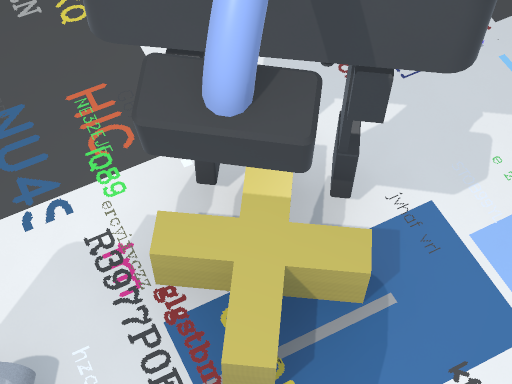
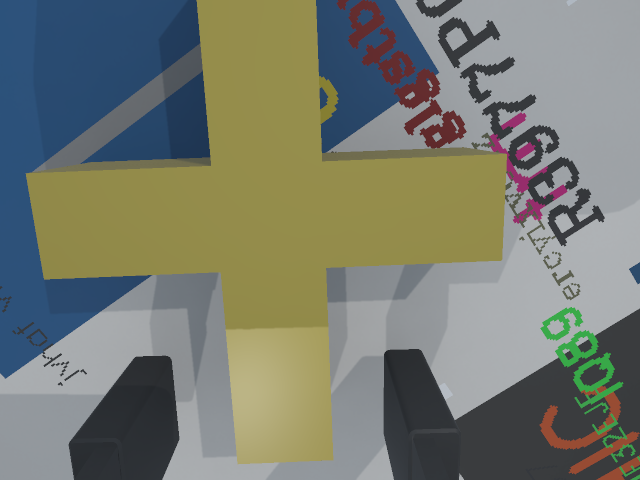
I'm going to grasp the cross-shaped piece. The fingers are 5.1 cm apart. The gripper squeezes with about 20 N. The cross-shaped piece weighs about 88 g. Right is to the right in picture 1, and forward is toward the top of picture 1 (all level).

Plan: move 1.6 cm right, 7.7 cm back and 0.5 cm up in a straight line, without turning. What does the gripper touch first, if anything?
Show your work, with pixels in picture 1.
Path of the gripper's tip: (275, 169) to (317, 321)
Height above the table: 1.0 cm to 1.5 cm
After 2.7 cm, a finger hits the cross-shaped piece at (369, 229).
Answer: The cross-shaped piece
